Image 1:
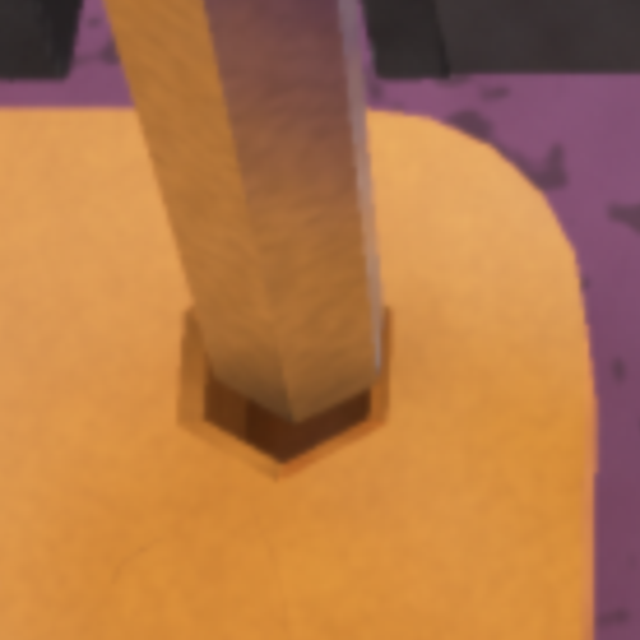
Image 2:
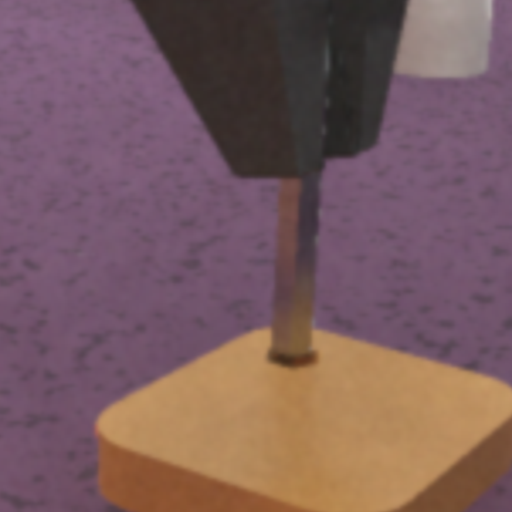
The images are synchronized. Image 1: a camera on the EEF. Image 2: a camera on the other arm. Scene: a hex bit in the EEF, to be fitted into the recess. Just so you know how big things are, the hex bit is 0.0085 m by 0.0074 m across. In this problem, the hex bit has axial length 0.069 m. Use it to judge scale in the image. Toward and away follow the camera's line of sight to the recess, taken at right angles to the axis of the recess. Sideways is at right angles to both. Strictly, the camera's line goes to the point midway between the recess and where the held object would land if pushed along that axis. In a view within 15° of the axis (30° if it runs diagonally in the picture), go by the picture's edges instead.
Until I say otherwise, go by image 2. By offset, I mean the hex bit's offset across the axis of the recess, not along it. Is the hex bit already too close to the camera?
No
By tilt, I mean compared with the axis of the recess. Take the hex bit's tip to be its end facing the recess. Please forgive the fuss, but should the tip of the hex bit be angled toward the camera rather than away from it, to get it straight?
No
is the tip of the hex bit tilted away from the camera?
no
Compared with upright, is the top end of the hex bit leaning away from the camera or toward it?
away
